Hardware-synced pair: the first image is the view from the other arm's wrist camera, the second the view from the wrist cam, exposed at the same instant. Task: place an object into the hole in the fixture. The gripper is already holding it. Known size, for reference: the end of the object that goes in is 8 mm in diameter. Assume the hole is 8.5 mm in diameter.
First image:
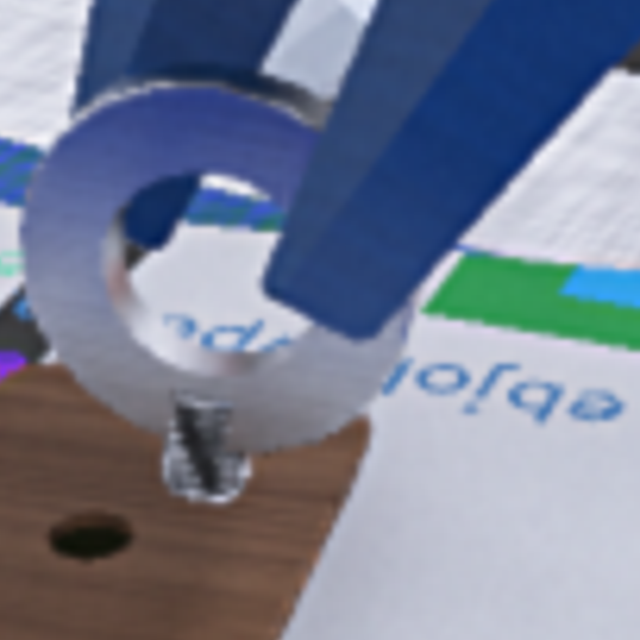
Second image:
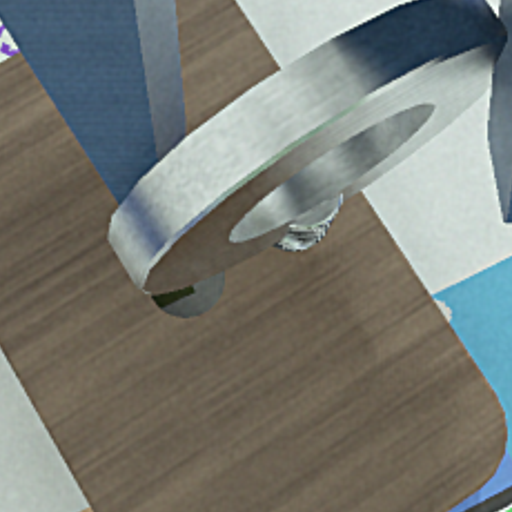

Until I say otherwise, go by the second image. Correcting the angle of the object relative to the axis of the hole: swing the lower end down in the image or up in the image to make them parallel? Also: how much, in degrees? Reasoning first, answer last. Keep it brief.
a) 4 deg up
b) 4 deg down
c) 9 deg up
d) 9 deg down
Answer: Lower end at (291,215)
30 mm back along its center line: (328,121)
If it were straight, that would be at (299,145)
The difference has a component of 24.1 px up in the image
At about 13.0 px/mm, that's 24.1 / 13.0 = 1.9 mm
Its upper end leans asin(1.9 / 30) = 4° that way, so its lower end points down in the image
Answer: a
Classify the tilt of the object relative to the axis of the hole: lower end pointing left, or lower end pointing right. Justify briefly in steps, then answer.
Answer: Lower end at (291,215)
30 mm back along its center line: (328,121)
If it were straight, that would be at (299,145)
The difference has a component of 29.6 px right
At about 13.42 px/mm, that's 29.6 / 13.42 = 2.2 mm
Its upper end leans asin(2.2 / 30) = 4° that way, so its lower end points left
Answer: Left
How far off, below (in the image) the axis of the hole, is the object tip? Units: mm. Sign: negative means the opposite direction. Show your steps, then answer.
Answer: Lower end at (291,215), hole at (186,278)
Gap along the axis ≈ 9.2 mm
Pushed straight in, it lands at (290,229)
Its miss has a component of 49.7 px up in the image
Scale that way ≈ 9.06 px/mm
Offset = 49.7 / 9.06 = 5.5 mm
Answer: -5.5
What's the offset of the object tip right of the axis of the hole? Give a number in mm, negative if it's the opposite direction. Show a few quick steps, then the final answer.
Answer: Lower end at (291,215), hole at (186,278)
Gap along the axis ≈ 9.2 mm
Pushed straight in, it lands at (290,229)
Its miss has a component of 102.9 px right
Scale that way ≈ 9.11 px/mm
Offset = 102.9 / 9.11 = 11.3 mm
Answer: 11.3
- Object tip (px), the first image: (204,480)
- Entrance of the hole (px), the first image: (91,535)
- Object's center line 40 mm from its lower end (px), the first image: (229,83)
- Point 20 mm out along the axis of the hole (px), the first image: (76,357)
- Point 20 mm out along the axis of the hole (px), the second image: (168,253)
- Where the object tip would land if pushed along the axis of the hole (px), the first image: (208,561)
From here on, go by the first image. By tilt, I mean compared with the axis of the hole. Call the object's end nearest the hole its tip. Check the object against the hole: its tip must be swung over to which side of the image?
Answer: Right
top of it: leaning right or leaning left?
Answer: right
